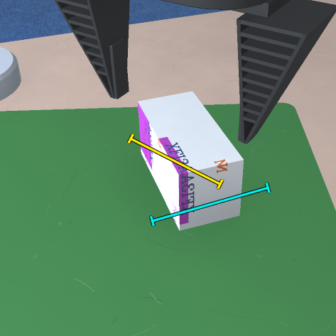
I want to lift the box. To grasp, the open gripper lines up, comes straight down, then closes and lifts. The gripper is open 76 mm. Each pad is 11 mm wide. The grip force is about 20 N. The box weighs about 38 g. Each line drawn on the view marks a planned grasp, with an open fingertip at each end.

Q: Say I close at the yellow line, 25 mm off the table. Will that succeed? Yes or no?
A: No
